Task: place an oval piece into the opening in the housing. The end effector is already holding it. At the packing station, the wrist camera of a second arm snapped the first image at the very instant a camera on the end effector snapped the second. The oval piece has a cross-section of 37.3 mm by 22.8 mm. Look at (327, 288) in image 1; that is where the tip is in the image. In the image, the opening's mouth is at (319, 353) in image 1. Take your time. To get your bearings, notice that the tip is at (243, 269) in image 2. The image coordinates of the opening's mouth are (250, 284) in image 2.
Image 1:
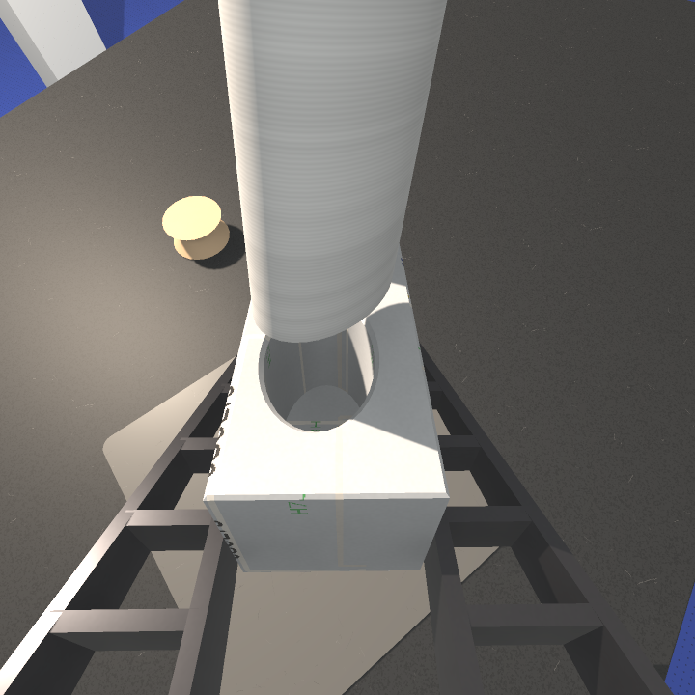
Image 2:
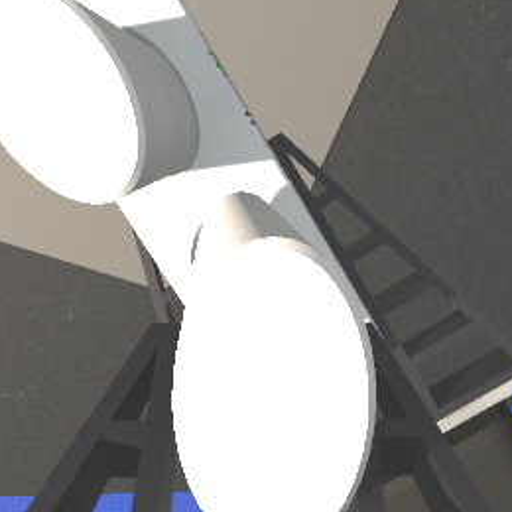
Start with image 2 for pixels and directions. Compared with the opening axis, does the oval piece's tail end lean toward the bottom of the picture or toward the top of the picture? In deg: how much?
Up, 2 degrees

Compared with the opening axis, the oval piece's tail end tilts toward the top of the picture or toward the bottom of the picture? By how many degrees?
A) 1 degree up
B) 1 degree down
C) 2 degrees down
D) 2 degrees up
D

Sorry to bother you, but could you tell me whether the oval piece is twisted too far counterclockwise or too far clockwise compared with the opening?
Clockwise

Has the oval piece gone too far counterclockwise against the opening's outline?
No

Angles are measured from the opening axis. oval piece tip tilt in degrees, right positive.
-4

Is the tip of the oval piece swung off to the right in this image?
No.

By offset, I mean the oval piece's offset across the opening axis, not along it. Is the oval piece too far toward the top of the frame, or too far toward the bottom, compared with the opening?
Too far toward the top

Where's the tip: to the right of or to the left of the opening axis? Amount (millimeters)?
Left, 1 mm
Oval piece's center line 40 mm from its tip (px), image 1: (342, 44)
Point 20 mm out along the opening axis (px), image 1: (314, 275)
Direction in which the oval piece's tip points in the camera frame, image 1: [-0.08, 0.69, 0.72]
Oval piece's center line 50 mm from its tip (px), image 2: (251, 306)
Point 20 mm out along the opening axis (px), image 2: (248, 300)
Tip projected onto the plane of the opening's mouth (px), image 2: (245, 261)
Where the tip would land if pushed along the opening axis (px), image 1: (329, 334)

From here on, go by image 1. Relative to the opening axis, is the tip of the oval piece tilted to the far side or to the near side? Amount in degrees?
Far side, 1 degree

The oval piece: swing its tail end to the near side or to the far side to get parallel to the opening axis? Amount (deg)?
Far side, 1 degree
